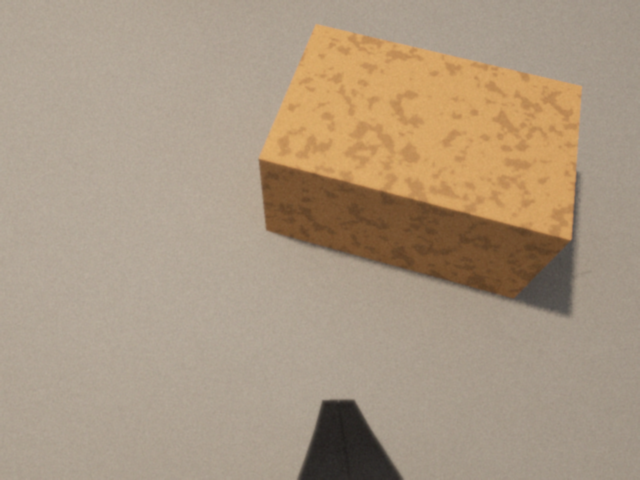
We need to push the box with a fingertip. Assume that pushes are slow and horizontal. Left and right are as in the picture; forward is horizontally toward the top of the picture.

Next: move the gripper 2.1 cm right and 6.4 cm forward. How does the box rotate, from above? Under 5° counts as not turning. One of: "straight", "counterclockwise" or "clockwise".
straight

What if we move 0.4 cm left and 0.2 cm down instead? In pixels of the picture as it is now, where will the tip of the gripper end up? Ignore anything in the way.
[320, 421]

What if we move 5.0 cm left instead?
[128, 419]

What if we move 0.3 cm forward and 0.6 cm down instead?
[335, 414]
